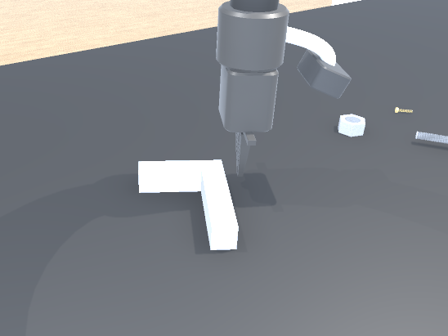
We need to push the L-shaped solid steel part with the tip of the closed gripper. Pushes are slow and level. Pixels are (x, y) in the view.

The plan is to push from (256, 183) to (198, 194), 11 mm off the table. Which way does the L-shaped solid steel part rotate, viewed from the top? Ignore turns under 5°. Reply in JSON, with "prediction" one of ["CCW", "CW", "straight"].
{"prediction": "straight"}
